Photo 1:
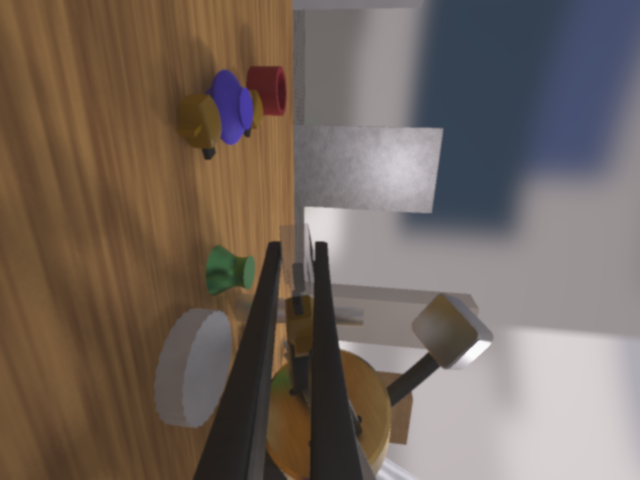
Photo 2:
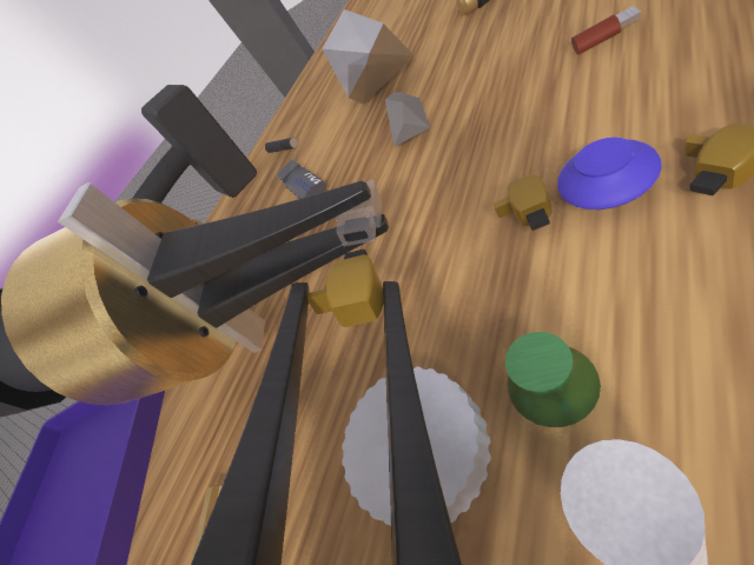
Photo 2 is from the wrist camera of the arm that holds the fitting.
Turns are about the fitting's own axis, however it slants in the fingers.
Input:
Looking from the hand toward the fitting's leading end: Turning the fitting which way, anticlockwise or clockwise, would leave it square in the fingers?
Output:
Clockwise
